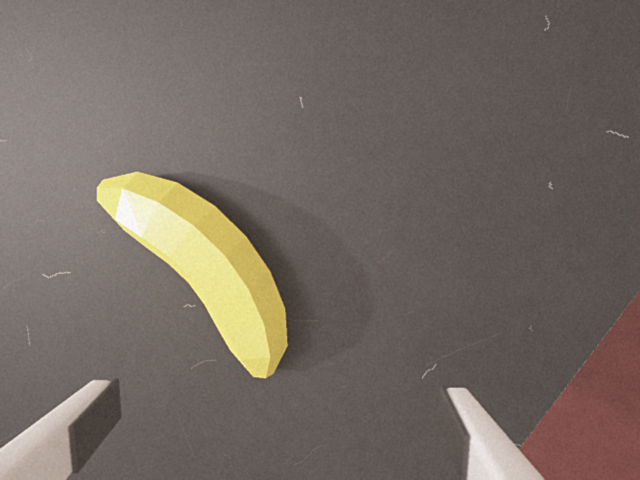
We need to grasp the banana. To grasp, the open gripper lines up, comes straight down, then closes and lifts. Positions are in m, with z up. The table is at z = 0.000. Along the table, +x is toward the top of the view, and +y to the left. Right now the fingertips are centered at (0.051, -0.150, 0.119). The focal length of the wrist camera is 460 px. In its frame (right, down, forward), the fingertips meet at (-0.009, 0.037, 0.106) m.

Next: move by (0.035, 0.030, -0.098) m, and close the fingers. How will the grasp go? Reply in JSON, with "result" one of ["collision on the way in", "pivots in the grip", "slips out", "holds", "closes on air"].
{"result": "collision on the way in"}
